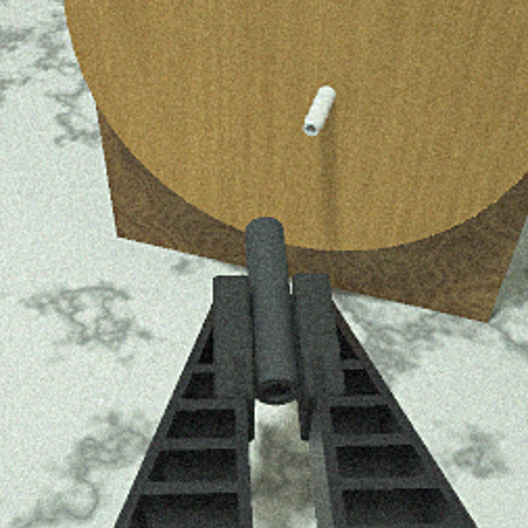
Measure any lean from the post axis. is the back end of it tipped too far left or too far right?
right

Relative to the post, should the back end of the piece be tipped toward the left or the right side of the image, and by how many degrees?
Toward the left side, 19 degrees

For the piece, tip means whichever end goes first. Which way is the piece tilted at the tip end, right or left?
Left

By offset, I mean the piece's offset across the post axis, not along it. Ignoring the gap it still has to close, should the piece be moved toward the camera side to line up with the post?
Yes

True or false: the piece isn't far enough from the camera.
False

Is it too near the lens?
No
